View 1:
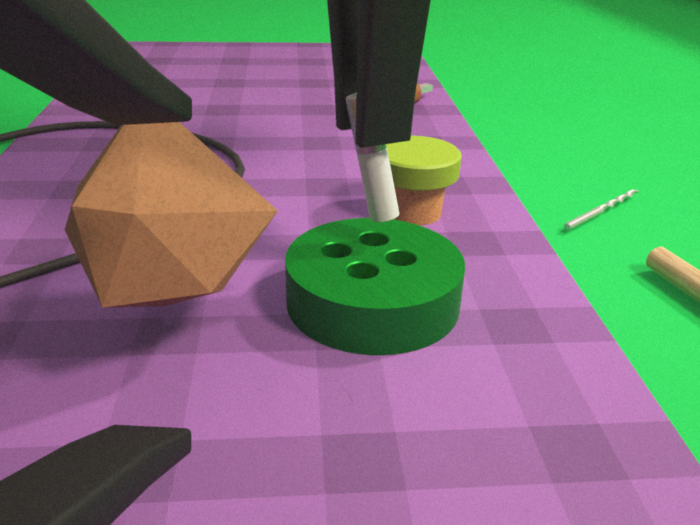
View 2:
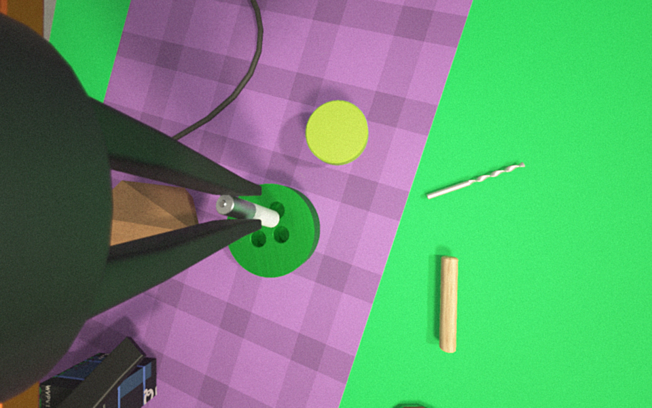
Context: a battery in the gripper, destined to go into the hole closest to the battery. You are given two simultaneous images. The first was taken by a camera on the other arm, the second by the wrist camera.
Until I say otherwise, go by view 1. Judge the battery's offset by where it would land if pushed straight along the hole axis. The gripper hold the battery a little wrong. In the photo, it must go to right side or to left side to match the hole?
Left side

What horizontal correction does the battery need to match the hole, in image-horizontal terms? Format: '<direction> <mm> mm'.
left 3.7 mm

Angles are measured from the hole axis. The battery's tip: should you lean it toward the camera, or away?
away

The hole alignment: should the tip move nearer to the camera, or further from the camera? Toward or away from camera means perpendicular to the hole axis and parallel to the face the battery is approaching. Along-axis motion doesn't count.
Further

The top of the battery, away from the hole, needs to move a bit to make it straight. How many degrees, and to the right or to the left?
14° to the right

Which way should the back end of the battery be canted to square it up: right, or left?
It should be canted right.
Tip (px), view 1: (384, 217)
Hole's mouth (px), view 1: (373, 238)
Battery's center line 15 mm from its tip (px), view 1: (377, 177)
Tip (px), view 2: (272, 219)
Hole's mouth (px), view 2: (276, 210)
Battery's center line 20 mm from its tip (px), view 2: (253, 213)
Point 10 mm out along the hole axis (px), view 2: (270, 210)
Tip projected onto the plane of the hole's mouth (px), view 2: (278, 218)
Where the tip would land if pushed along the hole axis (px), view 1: (383, 244)
